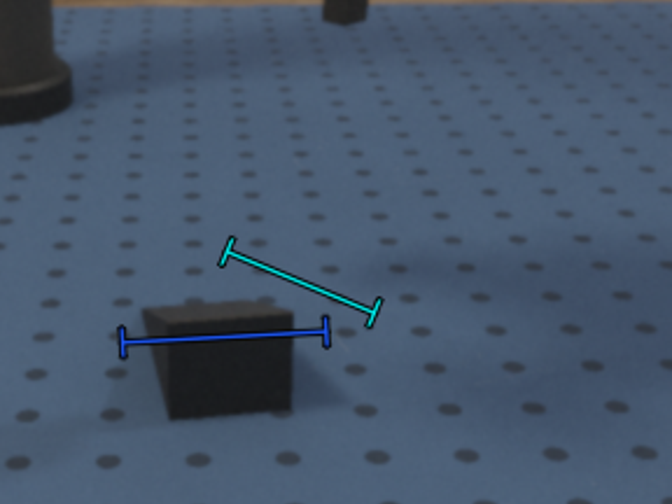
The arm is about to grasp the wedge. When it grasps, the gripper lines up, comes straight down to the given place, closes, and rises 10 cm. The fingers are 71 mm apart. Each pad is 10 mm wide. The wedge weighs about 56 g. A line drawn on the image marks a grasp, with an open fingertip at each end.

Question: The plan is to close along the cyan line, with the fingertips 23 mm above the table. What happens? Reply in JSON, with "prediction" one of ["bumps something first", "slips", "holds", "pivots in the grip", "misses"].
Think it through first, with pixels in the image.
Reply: Open fingertips: (227, 251) and (374, 312)
Way in: clear.
Between the pads: nothing. They close 12 mm short of it.
Answer: {"prediction": "misses"}
